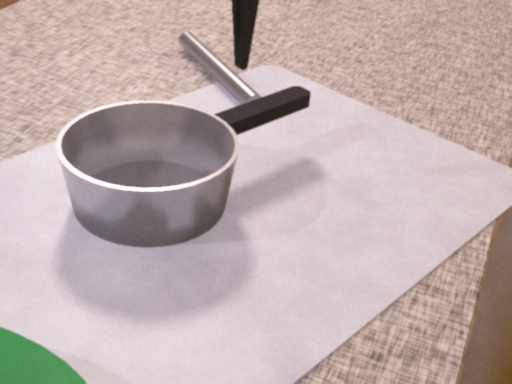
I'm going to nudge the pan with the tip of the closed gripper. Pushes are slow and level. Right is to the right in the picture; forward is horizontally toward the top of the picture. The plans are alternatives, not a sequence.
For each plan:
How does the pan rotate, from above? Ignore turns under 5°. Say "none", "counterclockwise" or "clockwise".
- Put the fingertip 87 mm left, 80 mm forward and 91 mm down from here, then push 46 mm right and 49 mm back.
clockwise
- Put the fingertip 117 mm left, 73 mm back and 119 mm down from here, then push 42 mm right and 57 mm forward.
none
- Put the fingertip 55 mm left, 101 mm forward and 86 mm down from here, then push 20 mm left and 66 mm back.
counterclockwise
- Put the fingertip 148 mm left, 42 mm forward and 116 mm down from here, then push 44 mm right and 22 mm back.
none
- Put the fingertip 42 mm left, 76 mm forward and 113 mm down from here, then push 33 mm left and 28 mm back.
counterclockwise
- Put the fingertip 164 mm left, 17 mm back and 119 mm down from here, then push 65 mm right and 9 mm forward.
none
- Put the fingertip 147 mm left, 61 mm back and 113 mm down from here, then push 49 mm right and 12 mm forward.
counterclockwise
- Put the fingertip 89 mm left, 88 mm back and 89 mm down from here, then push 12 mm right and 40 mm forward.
none
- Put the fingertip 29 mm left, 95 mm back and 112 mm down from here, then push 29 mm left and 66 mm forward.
none
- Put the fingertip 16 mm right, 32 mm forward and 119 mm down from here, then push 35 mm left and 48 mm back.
clockwise
